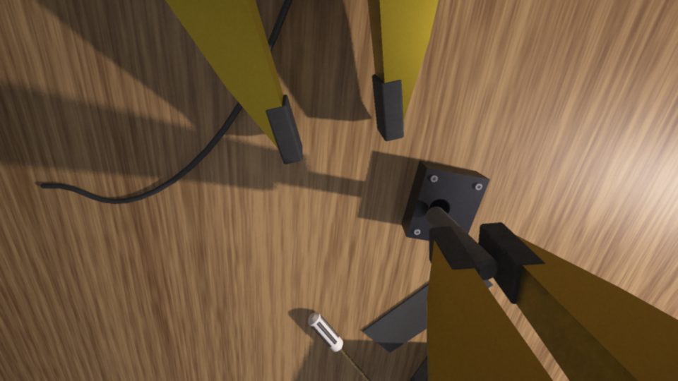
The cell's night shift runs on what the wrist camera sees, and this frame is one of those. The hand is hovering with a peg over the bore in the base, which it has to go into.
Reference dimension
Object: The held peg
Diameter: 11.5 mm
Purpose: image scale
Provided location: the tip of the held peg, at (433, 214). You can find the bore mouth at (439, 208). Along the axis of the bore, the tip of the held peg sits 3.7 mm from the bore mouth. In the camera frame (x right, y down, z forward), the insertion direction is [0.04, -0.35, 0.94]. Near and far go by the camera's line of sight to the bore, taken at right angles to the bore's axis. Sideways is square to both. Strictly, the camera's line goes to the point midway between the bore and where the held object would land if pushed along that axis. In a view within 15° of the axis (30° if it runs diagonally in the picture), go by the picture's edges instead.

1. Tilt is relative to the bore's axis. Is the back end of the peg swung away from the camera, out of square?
Yes

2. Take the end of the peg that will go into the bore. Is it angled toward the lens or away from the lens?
Toward the lens

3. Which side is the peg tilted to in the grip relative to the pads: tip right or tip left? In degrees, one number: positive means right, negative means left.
-8.0

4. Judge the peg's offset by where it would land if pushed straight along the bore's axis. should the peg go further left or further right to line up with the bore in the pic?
further right

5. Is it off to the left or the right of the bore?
left
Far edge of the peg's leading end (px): (436, 218)
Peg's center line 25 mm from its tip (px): (453, 235)
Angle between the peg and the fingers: 8.0°
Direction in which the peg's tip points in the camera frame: [-0.09, -0.37, 0.93]
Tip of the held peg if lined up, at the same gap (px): (441, 211)
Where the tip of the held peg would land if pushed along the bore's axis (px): (431, 211)
